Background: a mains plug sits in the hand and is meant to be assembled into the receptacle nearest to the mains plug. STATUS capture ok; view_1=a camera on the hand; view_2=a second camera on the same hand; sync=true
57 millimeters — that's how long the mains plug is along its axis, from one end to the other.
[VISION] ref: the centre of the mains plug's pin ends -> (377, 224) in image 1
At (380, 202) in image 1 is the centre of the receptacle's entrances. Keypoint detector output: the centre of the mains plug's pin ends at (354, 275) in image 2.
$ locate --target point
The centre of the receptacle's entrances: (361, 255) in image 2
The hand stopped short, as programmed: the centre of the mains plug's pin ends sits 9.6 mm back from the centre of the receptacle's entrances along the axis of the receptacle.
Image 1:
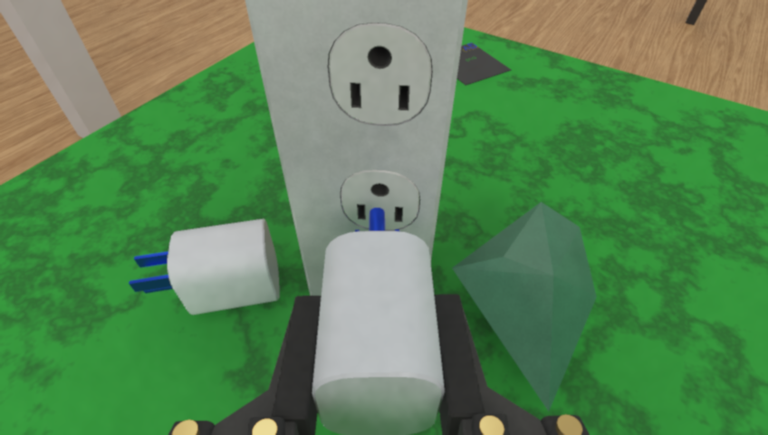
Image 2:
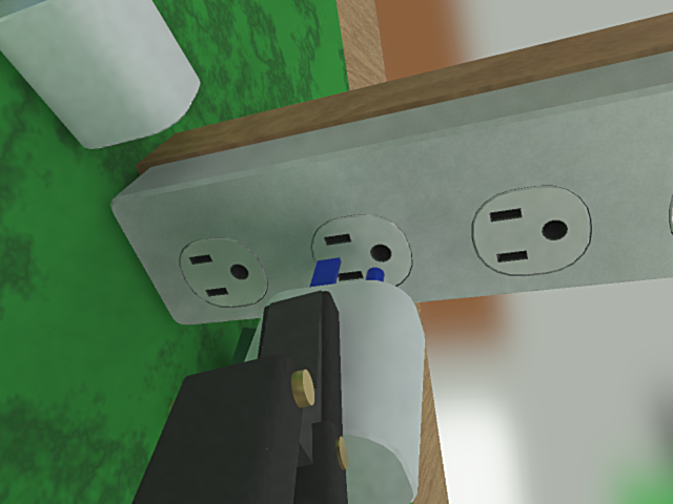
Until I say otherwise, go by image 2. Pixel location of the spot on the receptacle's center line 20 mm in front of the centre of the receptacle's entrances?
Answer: (346, 299)

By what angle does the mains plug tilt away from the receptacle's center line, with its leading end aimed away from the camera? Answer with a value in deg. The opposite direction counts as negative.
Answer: -4

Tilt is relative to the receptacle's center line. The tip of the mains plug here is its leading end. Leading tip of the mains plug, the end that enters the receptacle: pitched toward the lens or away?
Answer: Toward the lens

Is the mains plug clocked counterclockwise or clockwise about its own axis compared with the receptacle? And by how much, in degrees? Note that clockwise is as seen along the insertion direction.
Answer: 0 deg

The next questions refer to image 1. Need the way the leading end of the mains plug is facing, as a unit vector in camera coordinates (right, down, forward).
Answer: [-0.02, -0.73, 0.68]

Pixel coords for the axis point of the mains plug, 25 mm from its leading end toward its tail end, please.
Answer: (377, 291)

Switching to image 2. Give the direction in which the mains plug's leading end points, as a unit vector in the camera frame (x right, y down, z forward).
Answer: [0.16, -0.62, 0.76]

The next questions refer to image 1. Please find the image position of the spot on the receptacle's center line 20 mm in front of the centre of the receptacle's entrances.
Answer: (373, 250)

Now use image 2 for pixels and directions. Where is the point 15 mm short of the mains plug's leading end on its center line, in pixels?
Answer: (346, 315)

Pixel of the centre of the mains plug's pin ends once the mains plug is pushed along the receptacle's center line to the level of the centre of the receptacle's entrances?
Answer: (361, 255)

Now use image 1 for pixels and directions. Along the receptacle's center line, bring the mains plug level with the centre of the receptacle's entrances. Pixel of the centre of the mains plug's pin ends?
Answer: (380, 202)

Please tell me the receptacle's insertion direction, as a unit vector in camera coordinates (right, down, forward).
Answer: [0.09, -0.74, 0.67]

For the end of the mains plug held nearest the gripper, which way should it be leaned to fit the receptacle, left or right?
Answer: left
